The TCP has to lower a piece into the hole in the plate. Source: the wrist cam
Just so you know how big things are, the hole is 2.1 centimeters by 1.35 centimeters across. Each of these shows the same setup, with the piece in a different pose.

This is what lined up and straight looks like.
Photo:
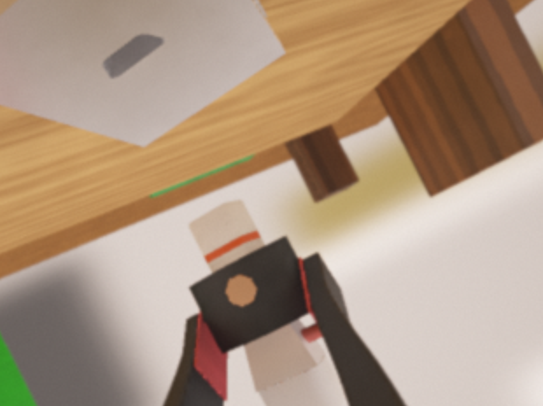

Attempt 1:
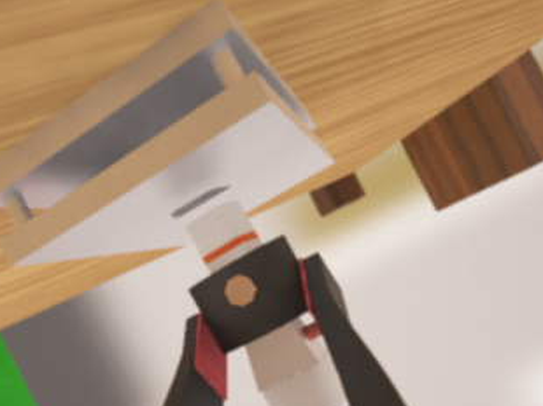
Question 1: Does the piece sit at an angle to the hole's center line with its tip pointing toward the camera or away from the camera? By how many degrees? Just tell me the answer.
away, 0.9°
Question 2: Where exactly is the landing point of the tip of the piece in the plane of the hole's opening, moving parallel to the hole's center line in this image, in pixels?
[200, 199]

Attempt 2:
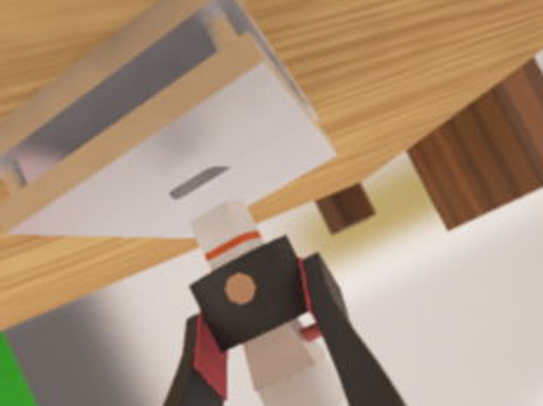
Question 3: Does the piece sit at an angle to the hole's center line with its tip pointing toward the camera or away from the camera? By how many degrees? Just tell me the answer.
0.0°
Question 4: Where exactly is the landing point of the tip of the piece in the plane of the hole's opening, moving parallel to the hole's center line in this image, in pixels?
[196, 181]

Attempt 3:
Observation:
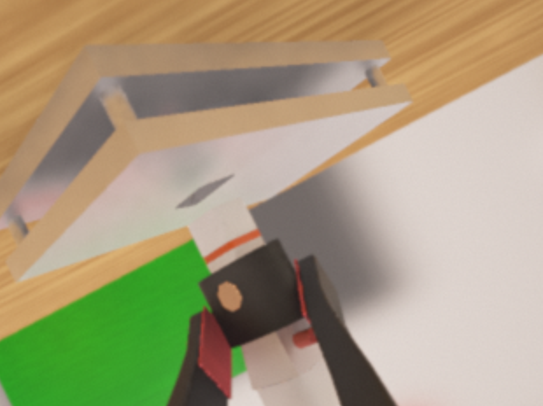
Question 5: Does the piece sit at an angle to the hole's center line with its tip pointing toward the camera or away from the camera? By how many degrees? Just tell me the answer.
0.0°
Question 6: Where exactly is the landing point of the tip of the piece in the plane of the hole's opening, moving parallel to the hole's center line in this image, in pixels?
[201, 193]

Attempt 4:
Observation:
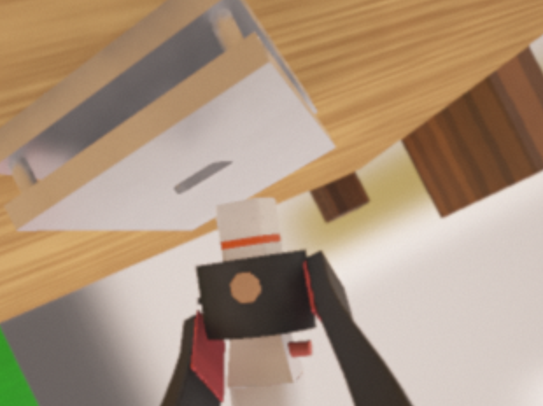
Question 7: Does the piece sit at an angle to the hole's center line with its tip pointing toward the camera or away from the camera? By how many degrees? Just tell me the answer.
toward, 3.9°
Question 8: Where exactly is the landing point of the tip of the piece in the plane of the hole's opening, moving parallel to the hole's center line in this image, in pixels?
[219, 159]

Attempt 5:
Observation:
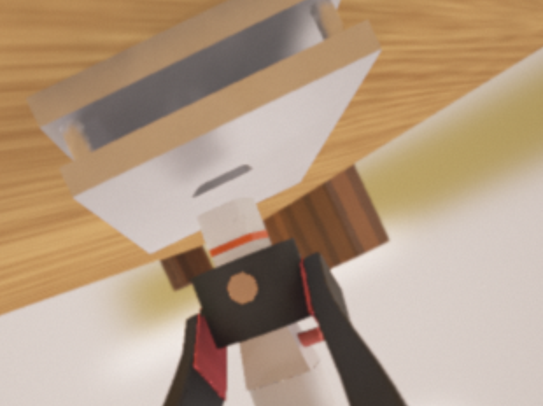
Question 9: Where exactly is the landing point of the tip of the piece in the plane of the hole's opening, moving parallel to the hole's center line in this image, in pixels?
[210, 185]

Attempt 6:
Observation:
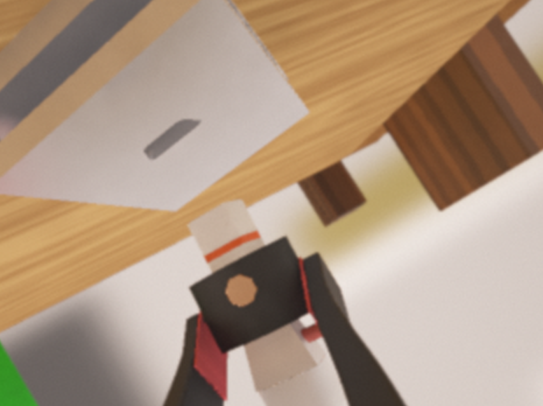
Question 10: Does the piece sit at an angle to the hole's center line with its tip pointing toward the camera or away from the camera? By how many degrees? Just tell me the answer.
toward, 2.7°
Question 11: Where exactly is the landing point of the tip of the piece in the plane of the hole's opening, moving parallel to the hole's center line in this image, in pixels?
[163, 136]

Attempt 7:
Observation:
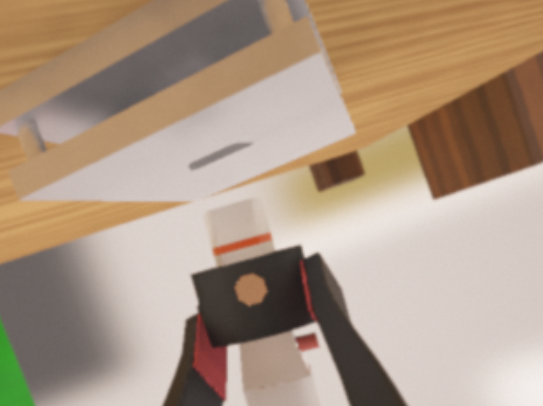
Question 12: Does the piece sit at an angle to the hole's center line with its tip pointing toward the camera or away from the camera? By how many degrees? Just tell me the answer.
toward, 1.4°
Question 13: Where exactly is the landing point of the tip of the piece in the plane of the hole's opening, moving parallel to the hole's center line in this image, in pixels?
[213, 158]
